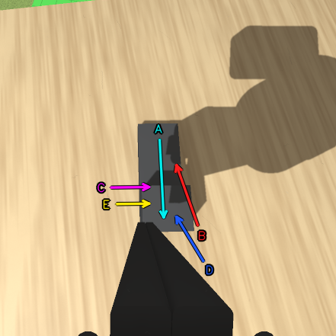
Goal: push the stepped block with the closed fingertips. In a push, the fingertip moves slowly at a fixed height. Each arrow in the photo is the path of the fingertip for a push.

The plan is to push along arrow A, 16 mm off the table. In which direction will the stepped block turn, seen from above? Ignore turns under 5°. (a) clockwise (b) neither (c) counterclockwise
b
